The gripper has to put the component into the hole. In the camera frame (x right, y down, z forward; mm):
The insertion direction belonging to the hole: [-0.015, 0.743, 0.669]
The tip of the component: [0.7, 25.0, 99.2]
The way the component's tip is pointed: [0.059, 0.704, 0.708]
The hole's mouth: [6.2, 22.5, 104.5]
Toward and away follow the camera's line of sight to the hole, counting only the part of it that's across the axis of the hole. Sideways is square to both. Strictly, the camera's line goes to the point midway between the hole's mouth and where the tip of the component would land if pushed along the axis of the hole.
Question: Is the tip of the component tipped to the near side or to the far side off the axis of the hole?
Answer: far side
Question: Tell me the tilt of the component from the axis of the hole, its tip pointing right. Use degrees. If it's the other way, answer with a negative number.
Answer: 4
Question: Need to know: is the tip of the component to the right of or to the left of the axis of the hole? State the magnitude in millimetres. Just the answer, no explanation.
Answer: 5.0 mm left
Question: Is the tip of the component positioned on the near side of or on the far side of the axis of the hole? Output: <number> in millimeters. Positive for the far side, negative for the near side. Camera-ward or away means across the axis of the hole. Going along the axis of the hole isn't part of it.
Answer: -6.0
